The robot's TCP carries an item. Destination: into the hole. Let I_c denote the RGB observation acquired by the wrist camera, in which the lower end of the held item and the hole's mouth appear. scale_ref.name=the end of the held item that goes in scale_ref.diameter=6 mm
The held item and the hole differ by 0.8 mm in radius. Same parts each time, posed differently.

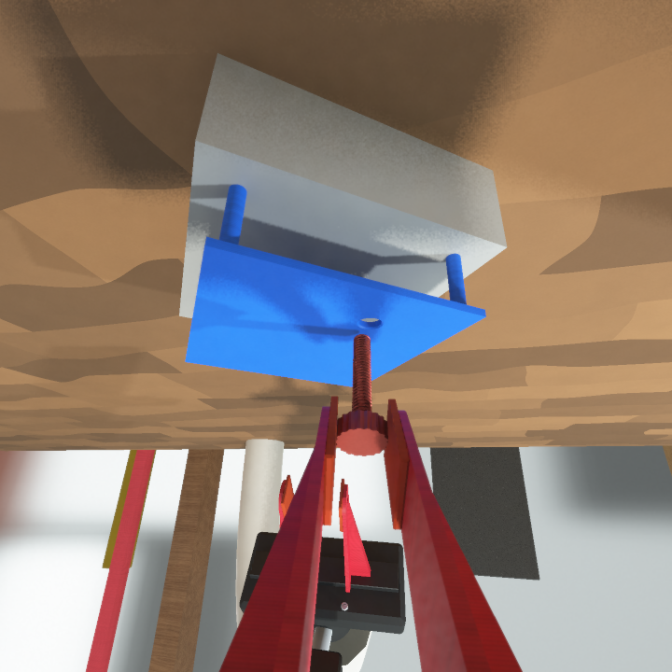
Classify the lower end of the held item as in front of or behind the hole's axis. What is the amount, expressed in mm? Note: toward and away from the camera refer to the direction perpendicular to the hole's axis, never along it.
behind, 7.2 mm
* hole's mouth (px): (370, 323)

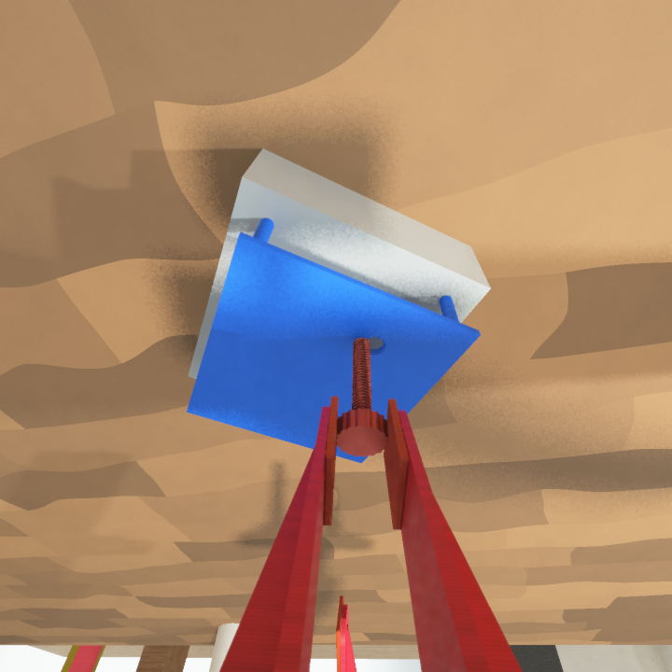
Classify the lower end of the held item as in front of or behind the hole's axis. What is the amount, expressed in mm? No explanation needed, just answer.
in front, 2.2 mm
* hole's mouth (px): (373, 346)

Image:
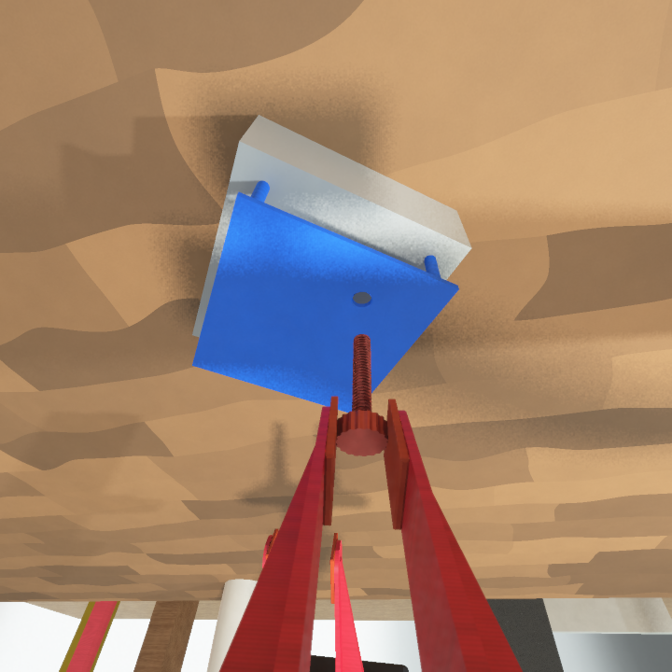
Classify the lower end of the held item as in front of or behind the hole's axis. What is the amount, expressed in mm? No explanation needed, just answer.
0.0 mm
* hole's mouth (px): (362, 300)

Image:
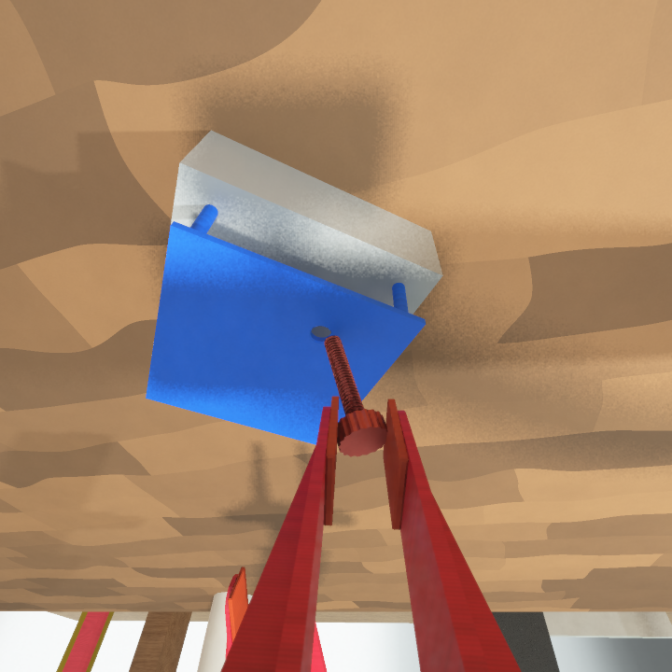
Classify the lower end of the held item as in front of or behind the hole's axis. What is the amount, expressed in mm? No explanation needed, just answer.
in front, 1.2 mm
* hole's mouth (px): (320, 334)

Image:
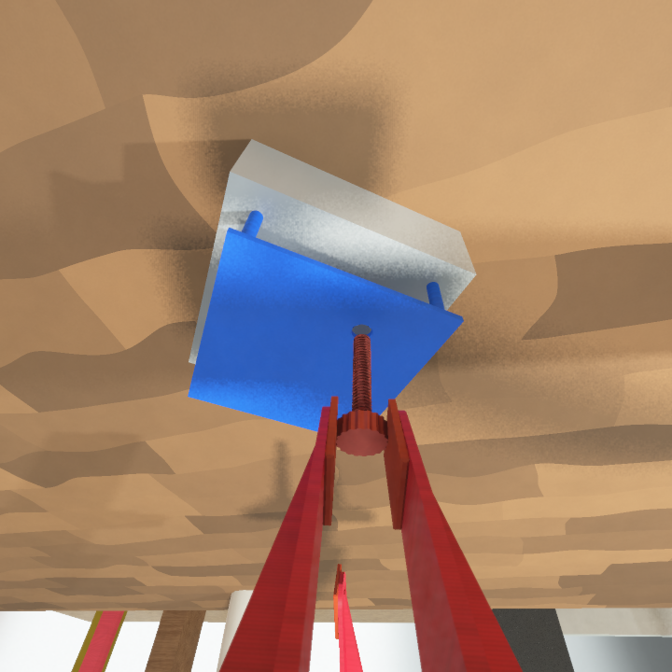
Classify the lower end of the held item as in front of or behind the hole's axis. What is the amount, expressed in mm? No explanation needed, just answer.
in front, 4.5 mm
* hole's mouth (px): (361, 333)

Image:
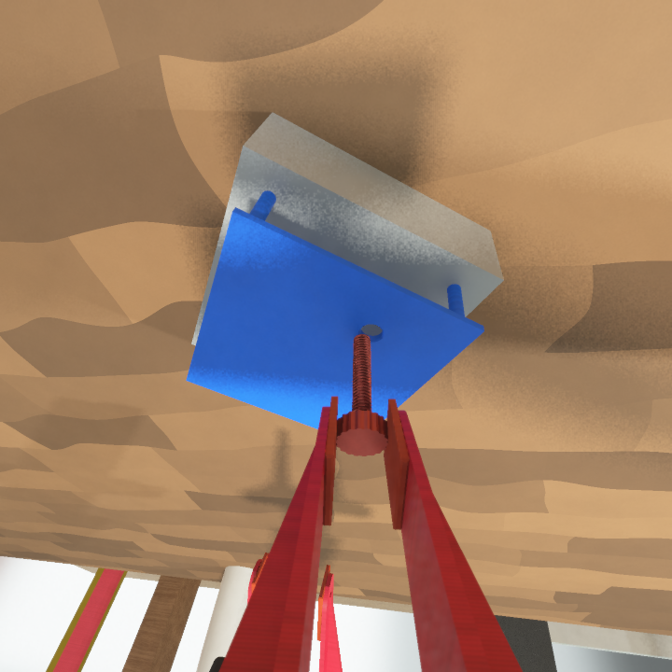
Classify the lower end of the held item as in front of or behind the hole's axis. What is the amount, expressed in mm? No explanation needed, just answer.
behind, 2.8 mm
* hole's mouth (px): (371, 333)

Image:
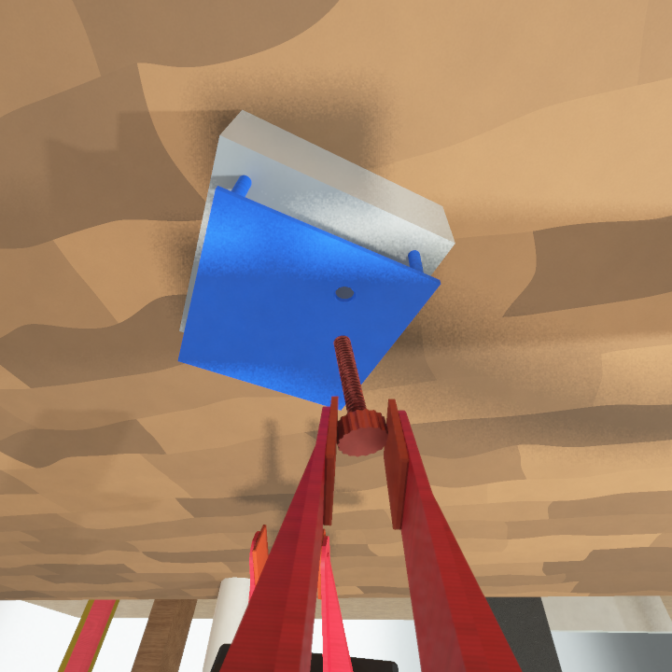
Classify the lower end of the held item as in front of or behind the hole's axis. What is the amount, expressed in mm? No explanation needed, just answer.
behind, 2.0 mm
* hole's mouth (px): (344, 295)

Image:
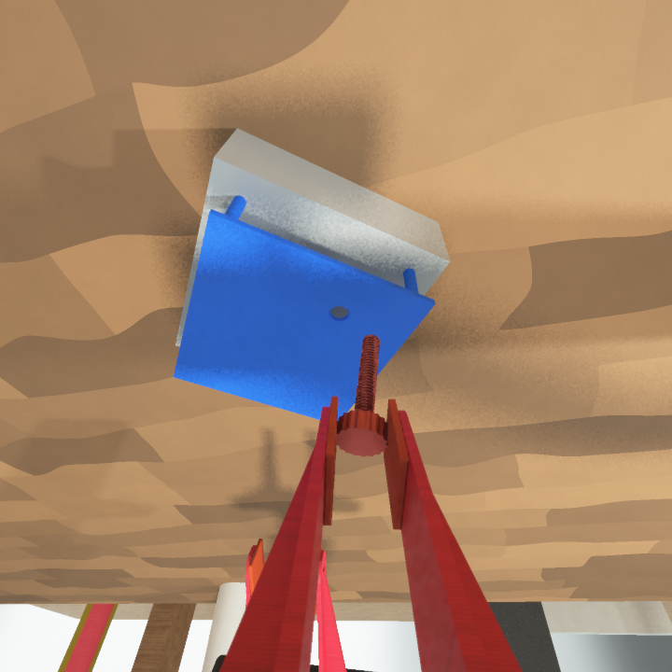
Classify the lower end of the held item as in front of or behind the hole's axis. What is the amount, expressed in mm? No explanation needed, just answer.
in front, 3.8 mm
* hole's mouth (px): (339, 314)
